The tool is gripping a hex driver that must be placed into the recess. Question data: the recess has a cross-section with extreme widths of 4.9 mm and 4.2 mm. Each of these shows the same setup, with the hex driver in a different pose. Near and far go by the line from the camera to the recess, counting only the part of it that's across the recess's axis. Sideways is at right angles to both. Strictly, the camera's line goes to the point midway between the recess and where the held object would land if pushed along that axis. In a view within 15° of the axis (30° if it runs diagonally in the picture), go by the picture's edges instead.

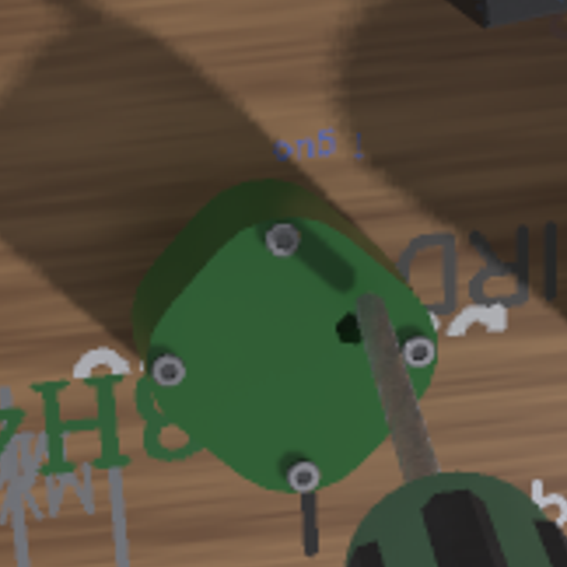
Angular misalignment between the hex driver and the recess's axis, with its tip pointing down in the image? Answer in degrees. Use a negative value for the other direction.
-1.2

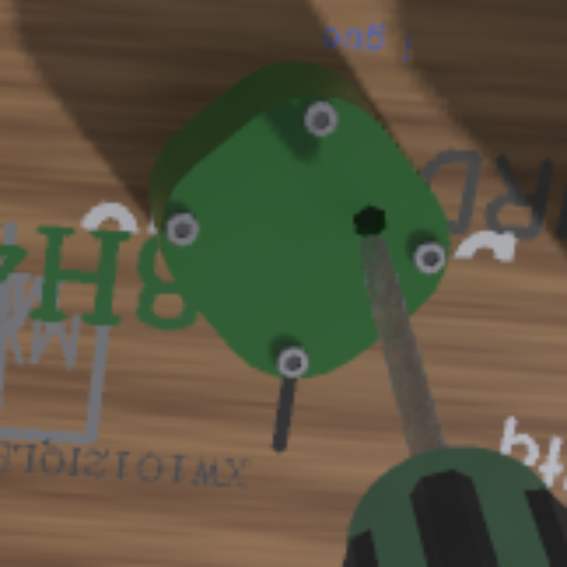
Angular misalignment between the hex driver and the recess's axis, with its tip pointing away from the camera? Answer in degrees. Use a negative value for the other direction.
-0.8

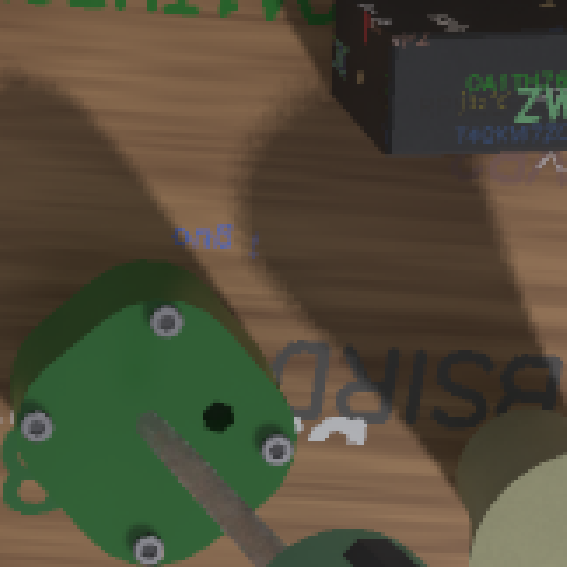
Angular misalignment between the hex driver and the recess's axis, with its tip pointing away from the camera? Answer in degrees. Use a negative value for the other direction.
2.3

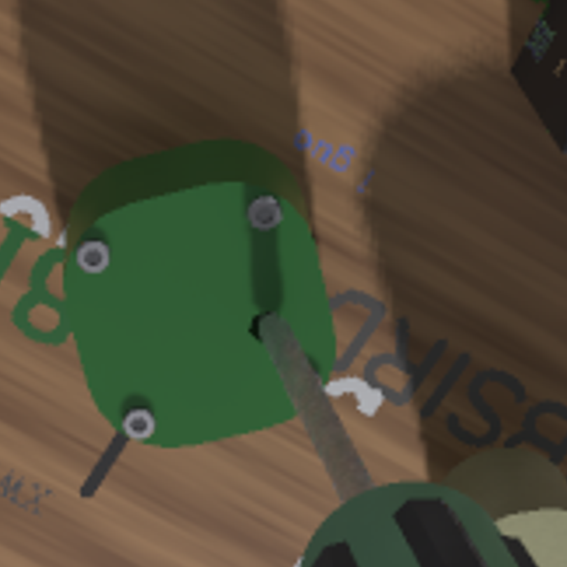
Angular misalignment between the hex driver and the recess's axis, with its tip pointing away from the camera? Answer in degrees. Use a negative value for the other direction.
1.6

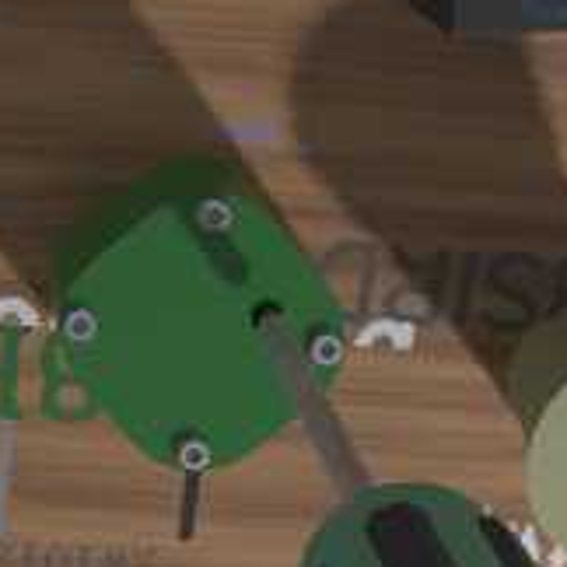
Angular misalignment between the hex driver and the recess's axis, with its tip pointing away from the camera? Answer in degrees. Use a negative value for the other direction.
0.0

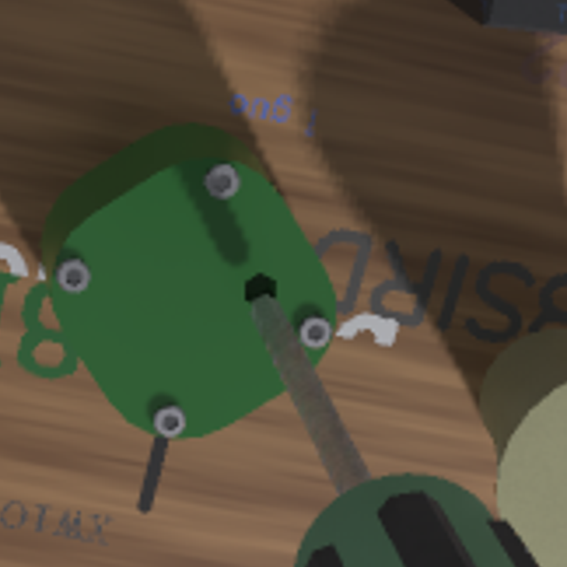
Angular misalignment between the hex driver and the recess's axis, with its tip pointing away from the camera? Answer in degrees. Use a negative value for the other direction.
-1.2

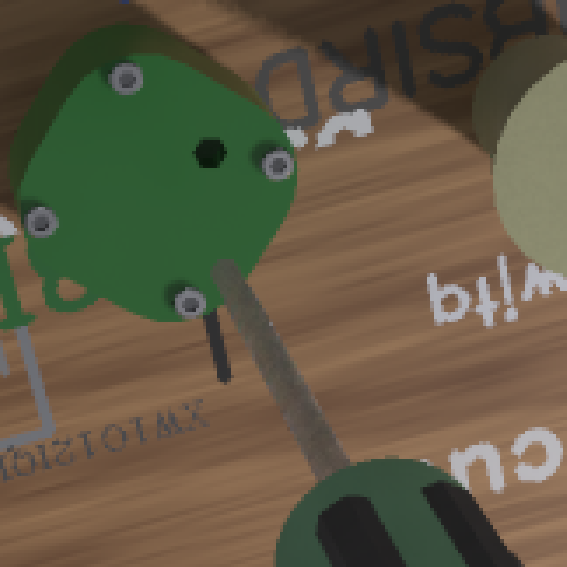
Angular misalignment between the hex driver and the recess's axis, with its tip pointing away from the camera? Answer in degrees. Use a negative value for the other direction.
-2.7

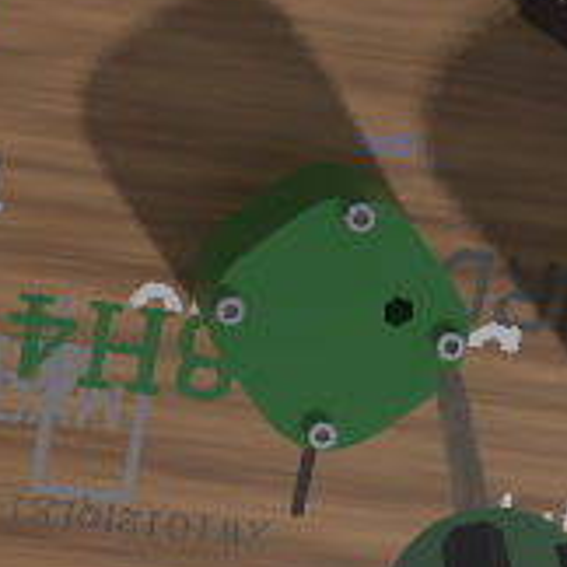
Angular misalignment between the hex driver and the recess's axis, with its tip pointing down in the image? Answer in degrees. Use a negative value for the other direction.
3.2
